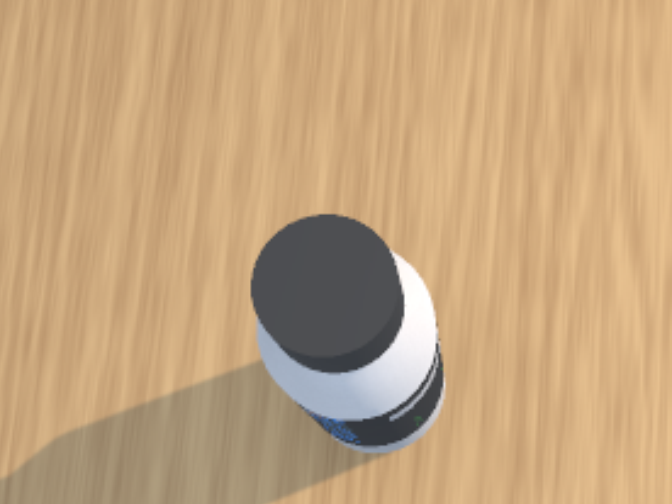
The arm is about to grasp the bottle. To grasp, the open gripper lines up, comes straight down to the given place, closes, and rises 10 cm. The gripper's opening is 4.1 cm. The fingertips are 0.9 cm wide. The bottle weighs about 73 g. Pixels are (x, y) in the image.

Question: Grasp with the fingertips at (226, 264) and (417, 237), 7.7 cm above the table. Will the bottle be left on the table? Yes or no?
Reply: Yes
